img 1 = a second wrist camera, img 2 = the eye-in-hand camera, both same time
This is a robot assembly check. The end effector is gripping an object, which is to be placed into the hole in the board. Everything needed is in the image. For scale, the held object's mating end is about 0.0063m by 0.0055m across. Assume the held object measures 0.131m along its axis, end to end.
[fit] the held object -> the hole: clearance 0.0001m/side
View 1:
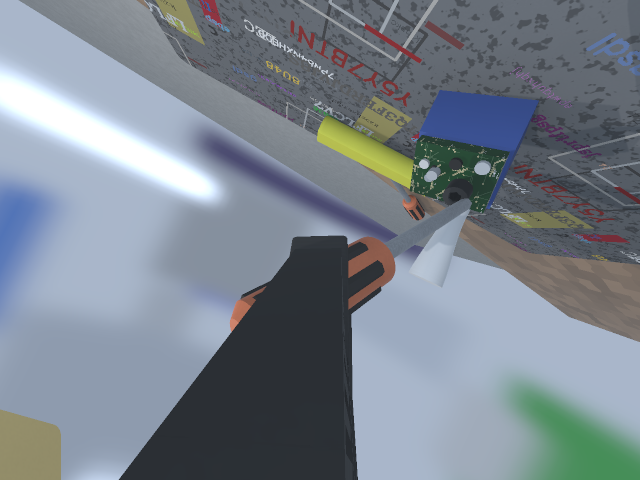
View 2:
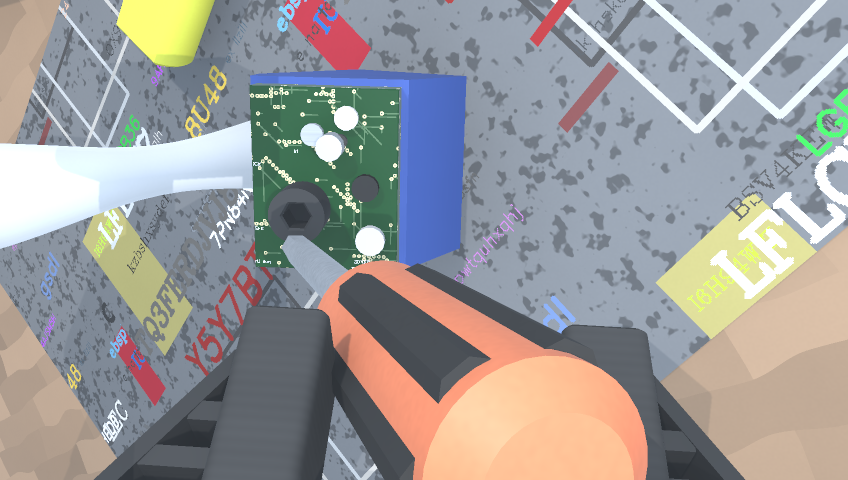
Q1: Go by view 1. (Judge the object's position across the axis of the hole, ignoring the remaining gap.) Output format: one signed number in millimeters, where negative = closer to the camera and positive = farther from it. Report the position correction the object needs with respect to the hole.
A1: 1.4
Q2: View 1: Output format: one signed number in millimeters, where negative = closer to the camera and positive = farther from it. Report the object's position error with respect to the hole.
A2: -1.4
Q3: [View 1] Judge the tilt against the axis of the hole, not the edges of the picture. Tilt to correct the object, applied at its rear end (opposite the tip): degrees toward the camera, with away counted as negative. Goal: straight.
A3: -18°
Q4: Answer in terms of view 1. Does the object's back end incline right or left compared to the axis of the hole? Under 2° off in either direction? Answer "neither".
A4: left
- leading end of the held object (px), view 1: (466, 203)
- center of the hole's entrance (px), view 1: (454, 197)
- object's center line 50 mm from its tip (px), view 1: (419, 232)
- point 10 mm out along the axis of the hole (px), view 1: (447, 208)
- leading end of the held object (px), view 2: (295, 247)
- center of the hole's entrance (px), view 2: (296, 216)
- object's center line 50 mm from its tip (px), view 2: (335, 284)
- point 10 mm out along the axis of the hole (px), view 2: (286, 227)
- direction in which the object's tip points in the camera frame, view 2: [-0.29, -0.12, 0.95]
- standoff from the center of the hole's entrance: 2.4 mm
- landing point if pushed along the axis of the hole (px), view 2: (297, 244)
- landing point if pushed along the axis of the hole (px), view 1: (467, 200)
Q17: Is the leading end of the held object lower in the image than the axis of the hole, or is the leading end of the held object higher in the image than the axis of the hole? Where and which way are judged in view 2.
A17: lower
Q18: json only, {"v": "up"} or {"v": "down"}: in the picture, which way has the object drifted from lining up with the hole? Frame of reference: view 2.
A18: {"v": "down"}
